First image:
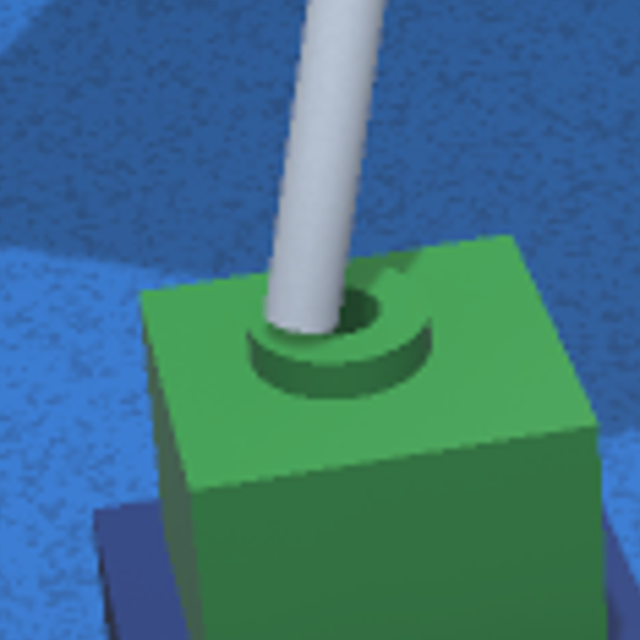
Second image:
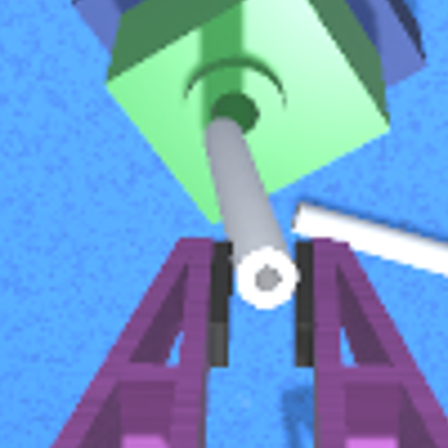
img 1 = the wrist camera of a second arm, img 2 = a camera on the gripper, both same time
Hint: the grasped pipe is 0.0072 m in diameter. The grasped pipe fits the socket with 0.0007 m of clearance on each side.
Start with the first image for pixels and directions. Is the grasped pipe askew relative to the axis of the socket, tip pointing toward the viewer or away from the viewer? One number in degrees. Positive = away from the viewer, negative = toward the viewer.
-14

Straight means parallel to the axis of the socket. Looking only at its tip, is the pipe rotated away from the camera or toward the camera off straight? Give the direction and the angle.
Toward the camera, 14°

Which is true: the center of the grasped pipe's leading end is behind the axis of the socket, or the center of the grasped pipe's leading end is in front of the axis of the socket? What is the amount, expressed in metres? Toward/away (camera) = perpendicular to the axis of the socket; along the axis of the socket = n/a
0.0030 m in front

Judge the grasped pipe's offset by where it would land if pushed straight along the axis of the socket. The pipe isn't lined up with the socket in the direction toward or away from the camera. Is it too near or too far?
Too near

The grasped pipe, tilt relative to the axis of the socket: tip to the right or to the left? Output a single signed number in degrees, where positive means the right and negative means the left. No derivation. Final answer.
-12

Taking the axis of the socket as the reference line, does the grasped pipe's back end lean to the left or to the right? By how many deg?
12° right

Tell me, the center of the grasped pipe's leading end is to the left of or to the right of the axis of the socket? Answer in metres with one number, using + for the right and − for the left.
-0.0036

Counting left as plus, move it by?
-3.6 mm
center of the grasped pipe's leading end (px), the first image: (300, 319)
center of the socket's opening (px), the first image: (337, 311)
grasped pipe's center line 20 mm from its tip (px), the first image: (329, 121)
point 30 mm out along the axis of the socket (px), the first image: (316, 40)
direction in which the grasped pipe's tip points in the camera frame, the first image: [-0.13, 0.96, 0.23]
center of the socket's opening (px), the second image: (234, 114)
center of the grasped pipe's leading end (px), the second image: (223, 138)
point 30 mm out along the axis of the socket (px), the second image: (229, 202)
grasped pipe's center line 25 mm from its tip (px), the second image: (233, 169)
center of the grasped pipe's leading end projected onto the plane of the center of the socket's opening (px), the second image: (223, 134)
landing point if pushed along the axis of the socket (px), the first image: (301, 330)
